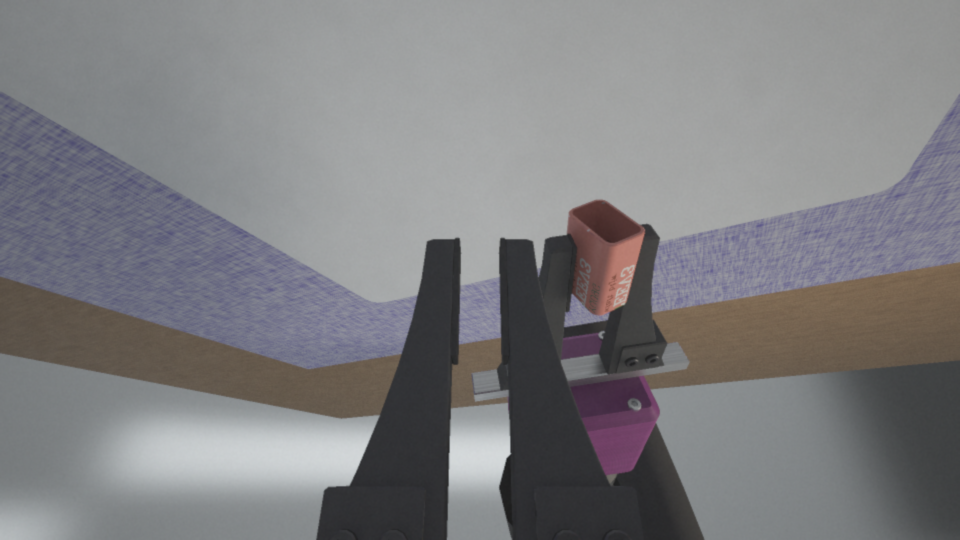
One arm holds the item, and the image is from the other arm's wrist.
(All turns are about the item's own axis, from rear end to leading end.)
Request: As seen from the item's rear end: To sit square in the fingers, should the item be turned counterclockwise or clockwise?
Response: counterclockwise
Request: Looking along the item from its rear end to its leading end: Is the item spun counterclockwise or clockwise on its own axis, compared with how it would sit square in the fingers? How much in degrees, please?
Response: 19.8° clockwise
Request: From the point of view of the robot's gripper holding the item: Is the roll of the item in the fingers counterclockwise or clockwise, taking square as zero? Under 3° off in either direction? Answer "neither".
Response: clockwise
